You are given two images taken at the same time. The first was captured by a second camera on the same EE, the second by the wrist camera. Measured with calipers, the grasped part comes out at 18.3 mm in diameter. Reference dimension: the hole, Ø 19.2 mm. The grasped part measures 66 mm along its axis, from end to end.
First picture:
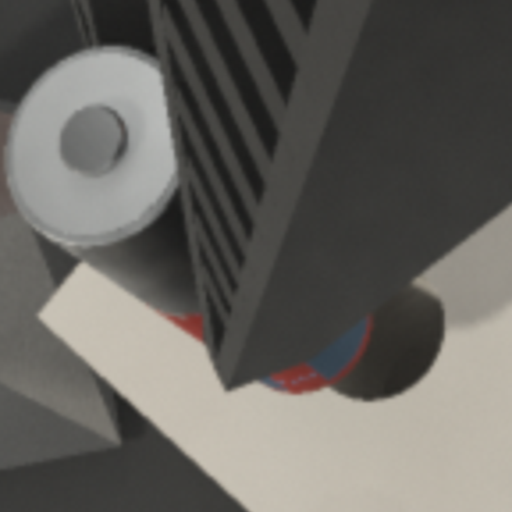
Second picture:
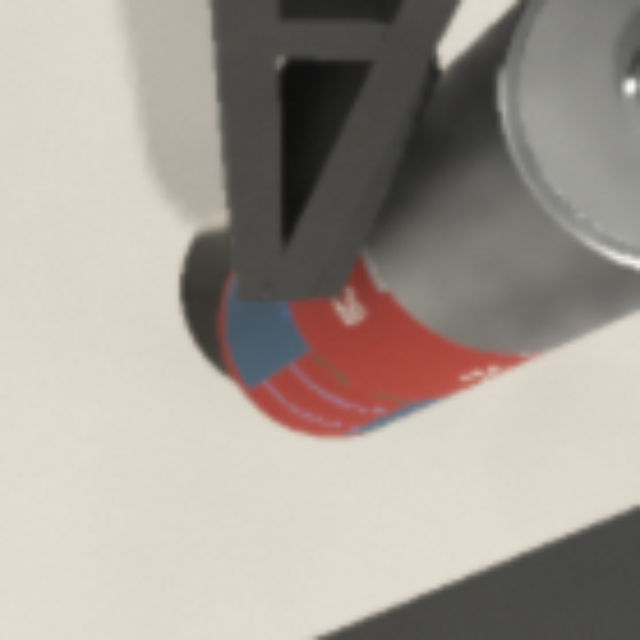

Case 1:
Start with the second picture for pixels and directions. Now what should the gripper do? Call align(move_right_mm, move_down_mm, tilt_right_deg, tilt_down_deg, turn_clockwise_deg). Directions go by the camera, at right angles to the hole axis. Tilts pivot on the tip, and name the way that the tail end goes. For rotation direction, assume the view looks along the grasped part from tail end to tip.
align(0.4, -6.1, 0, 0, 0)
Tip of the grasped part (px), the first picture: (302, 323)
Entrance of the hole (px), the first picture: (373, 330)
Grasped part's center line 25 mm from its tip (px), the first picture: (239, 268)
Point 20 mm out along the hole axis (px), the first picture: (334, 290)
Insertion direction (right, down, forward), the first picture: [0.36, 0.10, 0.93]
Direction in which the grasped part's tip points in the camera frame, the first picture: [0.36, 0.10, 0.93]
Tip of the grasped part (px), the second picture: (329, 328)
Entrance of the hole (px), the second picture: (286, 290)
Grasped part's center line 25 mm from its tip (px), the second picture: (427, 262)
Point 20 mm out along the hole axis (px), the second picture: (350, 240)
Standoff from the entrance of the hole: 14.6 mm
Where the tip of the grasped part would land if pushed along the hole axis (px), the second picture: (283, 358)
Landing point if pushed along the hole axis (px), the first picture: (332, 349)
